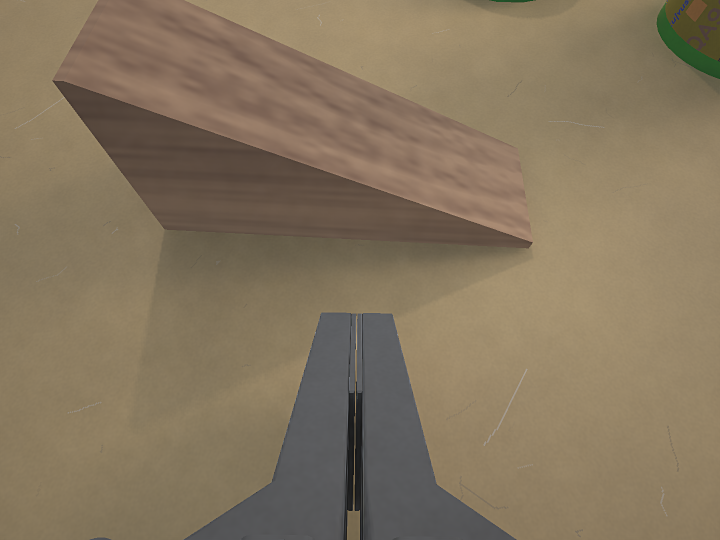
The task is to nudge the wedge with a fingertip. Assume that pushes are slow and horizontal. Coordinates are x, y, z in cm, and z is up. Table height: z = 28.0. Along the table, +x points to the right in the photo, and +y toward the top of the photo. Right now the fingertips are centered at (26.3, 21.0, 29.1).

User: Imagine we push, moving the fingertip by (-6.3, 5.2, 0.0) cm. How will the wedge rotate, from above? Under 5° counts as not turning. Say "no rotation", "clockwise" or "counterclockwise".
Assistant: clockwise
